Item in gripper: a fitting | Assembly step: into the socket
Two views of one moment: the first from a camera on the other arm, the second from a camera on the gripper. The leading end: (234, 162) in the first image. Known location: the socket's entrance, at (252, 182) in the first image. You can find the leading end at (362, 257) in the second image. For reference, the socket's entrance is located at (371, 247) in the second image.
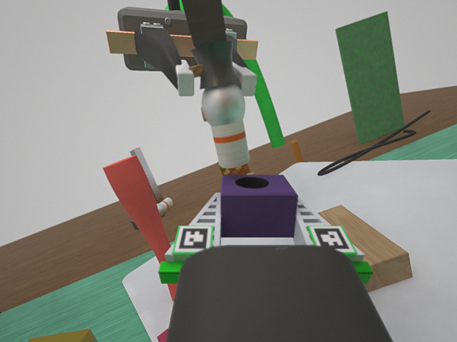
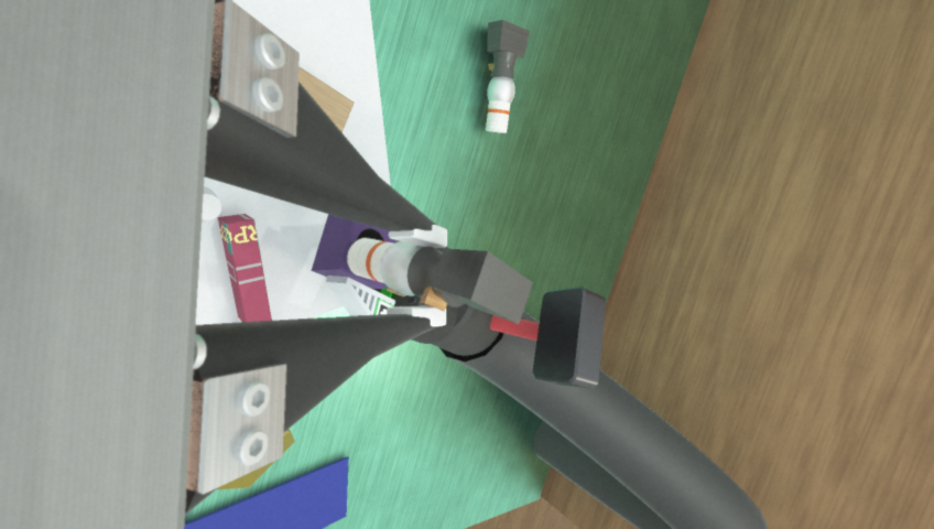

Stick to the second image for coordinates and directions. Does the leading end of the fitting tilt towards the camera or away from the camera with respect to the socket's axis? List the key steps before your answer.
Leading end at (362, 257)
50 mm back along its center line: (436, 274)
If it were straight, that would be at (439, 250)
The difference has a component of 3.7 px towards the camera
At about 1.63 px/mm, that's 3.7 / 1.63 = 2.3 mm
Its back end leans asin(2.3 / 50) = 3° that way, so its leading end points away from the camera
Answer: away
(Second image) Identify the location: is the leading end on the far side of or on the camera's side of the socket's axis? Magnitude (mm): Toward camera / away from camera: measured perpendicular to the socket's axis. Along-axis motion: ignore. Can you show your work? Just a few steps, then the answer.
The second image: leading end at (362, 257), socket at (371, 247)
The first image: leading end at (234, 162), socket at (252, 182)
Let g be the gap along the axis, d the offset away from the second image's camera, and s the offset downward in the second image
s ≈ 4.5 mm
In the second image it looks -4.5 mm out along the axis: 0.63 g + 0.77 d - 0.01 s = -4.5
In the first image it looks 11.3 mm out along the axis: 0.94 g - 0.29 d - 0.18 s = 11.3
Solving: g = 8.9 mm, d = -13.0 mm
Answer: 13.0 mm to the camera's side
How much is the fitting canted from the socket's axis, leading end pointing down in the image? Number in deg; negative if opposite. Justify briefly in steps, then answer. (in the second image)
Leading end at (362, 257)
50 mm back along its center line: (436, 274)
If it were straight, that would be at (439, 250)
The difference has a component of 23.0 px down in the image
At about 2.43 px/mm, that's 23.0 / 2.43 = 9.5 mm
Its back end leans asin(9.5 / 50) = 11° that way, so its leading end points up in the image
Answer: -11
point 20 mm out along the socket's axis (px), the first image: (253, 147)
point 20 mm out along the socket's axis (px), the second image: (397, 244)
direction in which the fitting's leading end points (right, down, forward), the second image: [-0.75, -0.16, 0.64]
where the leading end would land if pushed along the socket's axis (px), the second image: (351, 257)
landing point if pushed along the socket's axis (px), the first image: (234, 176)
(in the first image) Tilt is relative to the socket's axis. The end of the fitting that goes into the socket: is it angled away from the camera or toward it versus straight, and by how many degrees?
Away from the camera, 3°
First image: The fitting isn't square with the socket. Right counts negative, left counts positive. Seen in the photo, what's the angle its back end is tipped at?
11°
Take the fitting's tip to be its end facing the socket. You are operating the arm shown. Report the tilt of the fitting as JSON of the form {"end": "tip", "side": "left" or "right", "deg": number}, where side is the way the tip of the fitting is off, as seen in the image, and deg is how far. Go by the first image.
{"end": "tip", "side": "right", "deg": 11}
